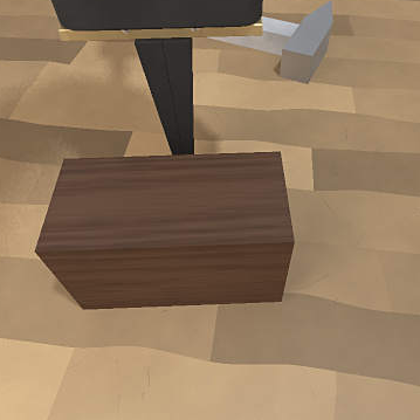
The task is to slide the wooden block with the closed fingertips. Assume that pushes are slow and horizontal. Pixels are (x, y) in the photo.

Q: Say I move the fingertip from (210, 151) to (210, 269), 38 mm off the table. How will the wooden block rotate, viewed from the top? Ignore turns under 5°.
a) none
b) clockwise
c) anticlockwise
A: b
